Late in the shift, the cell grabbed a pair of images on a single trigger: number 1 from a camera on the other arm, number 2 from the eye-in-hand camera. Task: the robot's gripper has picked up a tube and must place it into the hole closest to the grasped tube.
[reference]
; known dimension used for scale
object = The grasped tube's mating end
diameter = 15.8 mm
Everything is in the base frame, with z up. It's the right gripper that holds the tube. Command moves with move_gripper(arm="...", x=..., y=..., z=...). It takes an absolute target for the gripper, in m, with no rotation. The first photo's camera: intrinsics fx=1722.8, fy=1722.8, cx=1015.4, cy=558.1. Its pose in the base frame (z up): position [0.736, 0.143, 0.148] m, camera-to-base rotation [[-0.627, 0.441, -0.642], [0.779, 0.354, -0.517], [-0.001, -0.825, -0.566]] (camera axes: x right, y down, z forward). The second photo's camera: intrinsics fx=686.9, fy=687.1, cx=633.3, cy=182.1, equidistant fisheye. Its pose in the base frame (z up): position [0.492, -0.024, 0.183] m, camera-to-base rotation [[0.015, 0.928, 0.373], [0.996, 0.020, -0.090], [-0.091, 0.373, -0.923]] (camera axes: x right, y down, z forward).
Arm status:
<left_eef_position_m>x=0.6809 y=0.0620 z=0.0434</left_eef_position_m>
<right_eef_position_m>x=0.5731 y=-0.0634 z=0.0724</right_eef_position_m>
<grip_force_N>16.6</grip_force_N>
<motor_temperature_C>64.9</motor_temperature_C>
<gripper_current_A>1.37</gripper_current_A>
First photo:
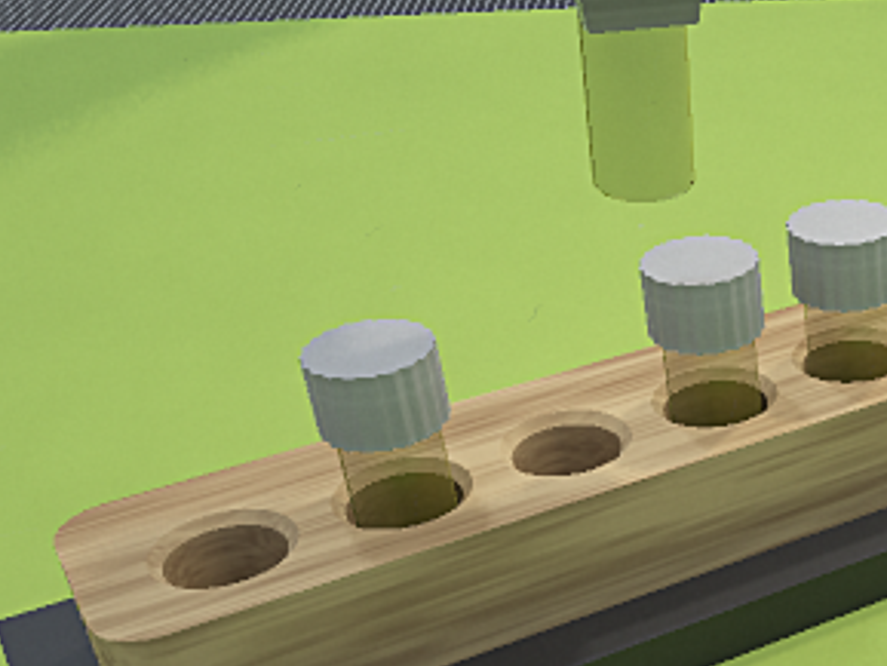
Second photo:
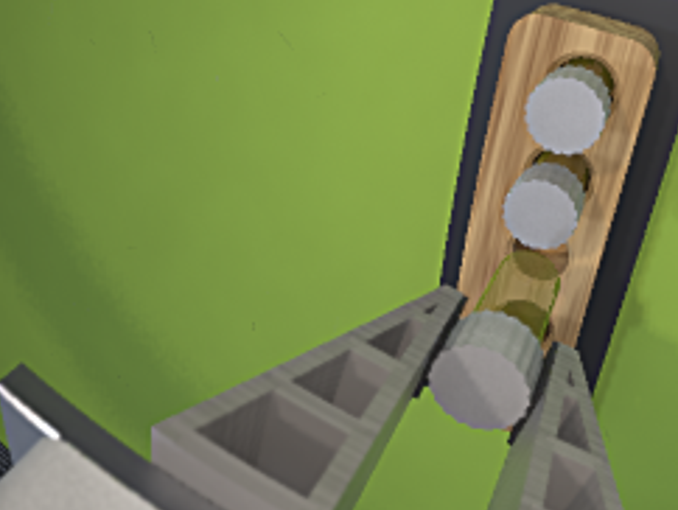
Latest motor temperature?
64.9 C
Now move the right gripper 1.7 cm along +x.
move_gripper(arm="right", x=0.5901, y=-0.0634, z=0.0724)
